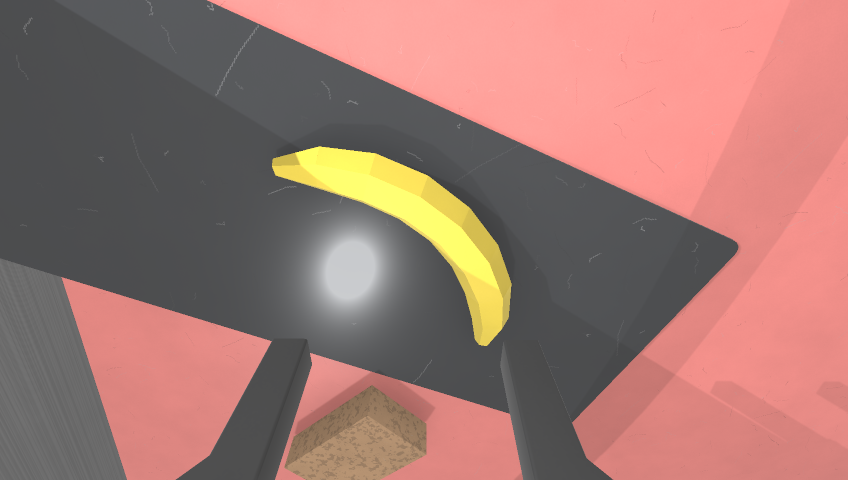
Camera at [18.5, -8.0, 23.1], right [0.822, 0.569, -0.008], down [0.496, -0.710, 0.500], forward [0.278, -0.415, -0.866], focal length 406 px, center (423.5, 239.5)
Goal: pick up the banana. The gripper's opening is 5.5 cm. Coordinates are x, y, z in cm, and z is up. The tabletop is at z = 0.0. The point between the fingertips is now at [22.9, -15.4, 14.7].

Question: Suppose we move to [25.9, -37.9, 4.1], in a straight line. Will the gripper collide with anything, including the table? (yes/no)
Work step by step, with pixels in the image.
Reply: Path of the gripper's tip: [405, 353] to [283, 442]
Height above the table: 14.7 cm to 4.1 cm
Nothing is in the way.
Answer: no
